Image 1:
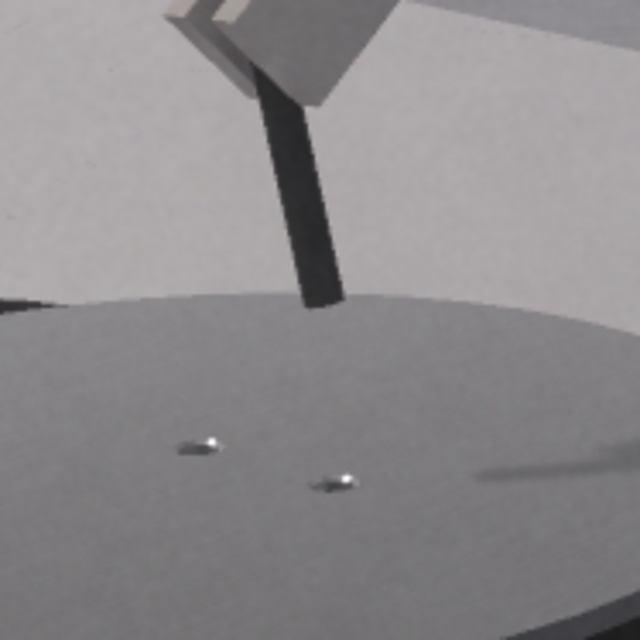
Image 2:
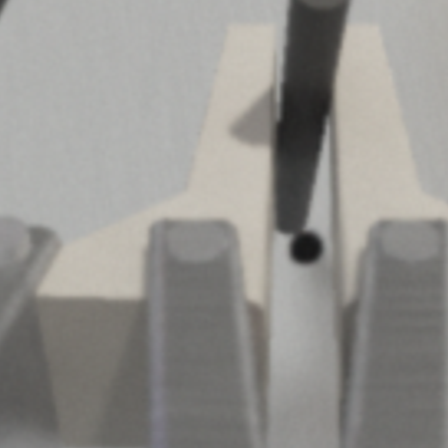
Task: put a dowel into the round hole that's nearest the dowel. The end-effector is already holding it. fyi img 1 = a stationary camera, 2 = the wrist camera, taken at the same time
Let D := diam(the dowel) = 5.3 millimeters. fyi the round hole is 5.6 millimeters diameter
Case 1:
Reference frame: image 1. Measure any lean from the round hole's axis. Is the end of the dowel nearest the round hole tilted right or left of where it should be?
right

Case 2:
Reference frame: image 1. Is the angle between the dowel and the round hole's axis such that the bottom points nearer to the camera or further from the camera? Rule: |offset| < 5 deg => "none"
none

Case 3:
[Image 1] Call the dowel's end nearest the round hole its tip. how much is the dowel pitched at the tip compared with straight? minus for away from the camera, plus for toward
+4°

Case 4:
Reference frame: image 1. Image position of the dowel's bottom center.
x=324, y=302

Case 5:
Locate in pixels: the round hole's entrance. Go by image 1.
x=332, y=483

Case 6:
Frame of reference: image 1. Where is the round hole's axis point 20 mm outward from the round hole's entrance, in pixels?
x=325, y=335

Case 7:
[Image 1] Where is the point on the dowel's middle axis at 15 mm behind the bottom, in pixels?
x=299, y=189

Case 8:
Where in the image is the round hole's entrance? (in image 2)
x=305, y=247

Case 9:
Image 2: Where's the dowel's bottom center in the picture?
x=288, y=216

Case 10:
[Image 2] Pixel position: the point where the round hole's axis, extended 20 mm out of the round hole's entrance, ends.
x=292, y=222

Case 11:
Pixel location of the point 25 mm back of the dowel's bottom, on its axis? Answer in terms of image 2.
x=297, y=153

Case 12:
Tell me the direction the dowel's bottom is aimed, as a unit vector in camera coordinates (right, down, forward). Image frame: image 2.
[-0.05, 0.45, 0.89]

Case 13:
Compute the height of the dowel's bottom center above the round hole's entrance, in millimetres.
24.3

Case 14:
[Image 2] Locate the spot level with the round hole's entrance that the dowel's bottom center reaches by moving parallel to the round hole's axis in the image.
x=305, y=248

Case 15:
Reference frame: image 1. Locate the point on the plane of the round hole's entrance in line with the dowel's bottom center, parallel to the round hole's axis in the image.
x=333, y=483
